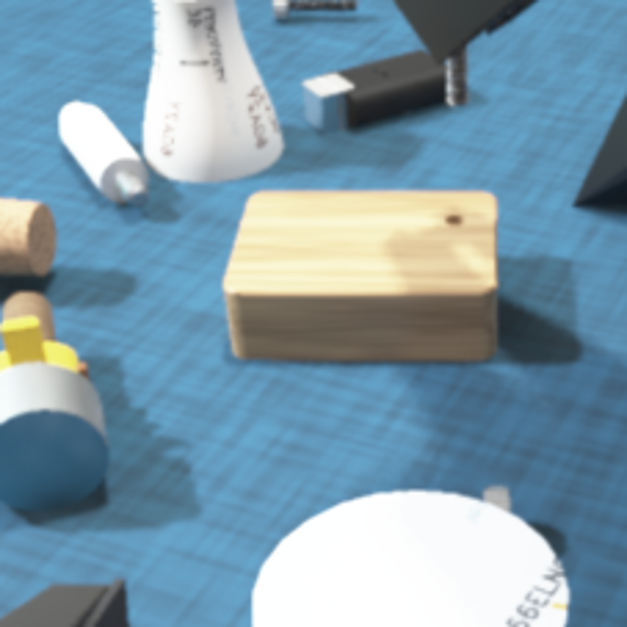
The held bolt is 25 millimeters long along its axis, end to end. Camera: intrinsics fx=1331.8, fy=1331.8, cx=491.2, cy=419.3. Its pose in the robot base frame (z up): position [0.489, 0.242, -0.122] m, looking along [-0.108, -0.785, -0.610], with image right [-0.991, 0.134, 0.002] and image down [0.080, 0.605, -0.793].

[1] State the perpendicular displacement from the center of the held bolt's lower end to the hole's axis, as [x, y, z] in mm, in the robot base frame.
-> [0.9, -1.0, 0.0]

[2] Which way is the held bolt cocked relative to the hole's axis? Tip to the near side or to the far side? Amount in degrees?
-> Can't tell exactly from this view: probably between 23.0° to the near side and 7.0° to the far side. A closer look or another angle would help.

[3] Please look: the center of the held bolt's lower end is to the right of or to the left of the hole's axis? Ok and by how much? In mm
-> right, 1.0 mm

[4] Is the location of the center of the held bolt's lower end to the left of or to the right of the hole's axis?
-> right

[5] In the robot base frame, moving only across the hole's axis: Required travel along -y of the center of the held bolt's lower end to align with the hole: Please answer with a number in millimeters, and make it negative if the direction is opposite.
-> 1.0

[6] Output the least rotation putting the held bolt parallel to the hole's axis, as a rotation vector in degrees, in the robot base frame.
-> [-1, 0, 0]

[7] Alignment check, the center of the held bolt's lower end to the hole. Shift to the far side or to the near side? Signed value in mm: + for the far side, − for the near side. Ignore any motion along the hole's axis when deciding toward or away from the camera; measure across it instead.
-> 0.9

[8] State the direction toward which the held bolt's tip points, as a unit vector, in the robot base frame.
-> [0.00, 0.02, -1.00]
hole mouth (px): (455, 220)
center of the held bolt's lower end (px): (458, 102)
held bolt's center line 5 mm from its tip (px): (457, 78)
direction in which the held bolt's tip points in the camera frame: [0.00, 0.80, 0.60]
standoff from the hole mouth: 26.7 mm
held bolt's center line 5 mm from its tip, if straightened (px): (457, 78)
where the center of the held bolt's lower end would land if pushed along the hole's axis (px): (459, 222)
